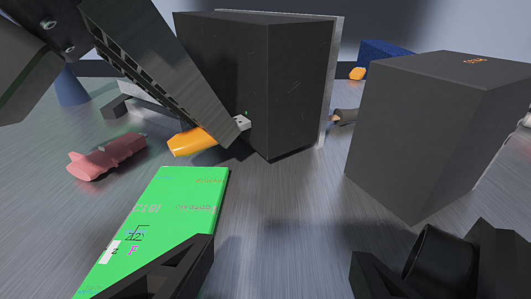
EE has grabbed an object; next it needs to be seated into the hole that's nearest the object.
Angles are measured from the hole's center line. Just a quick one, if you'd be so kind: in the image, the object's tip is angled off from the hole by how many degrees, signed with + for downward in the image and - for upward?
-4.1°
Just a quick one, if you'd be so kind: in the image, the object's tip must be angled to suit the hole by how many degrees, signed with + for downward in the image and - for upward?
+4.1°
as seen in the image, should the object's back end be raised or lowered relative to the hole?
it should be raised.
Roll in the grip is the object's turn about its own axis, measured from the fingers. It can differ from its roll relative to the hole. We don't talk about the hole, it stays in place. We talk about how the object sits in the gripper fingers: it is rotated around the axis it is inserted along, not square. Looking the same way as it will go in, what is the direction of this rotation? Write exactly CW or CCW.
CW
